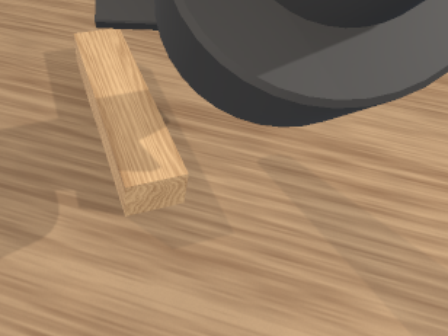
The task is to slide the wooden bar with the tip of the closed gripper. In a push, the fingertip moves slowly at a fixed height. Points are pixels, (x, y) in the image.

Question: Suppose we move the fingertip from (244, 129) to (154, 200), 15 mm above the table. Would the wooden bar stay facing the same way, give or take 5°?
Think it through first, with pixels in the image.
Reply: In the image, it goes mostly left.
The center of mass is at (121, 107). Projected to the push's height, it's at (121, 101).
The push's line passes below the center of mass.
Pushing left, below the center of mass, turns it clockwise.
Answer: No
